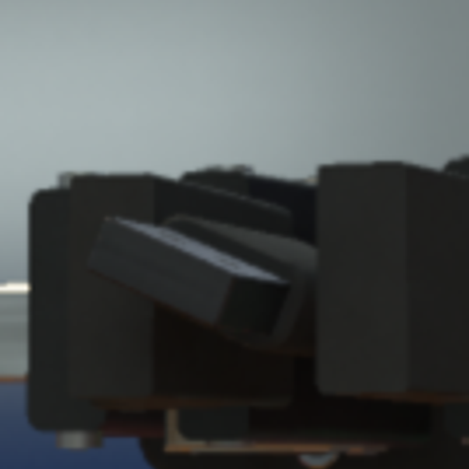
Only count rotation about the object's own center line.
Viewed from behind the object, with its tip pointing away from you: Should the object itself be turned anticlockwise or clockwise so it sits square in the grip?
Clockwise
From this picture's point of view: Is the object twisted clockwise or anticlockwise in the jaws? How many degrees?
23.9° clockwise
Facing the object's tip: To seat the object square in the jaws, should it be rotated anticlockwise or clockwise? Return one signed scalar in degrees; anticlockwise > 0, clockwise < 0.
+23.9
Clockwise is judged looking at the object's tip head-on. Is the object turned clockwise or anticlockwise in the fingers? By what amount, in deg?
23.9° clockwise
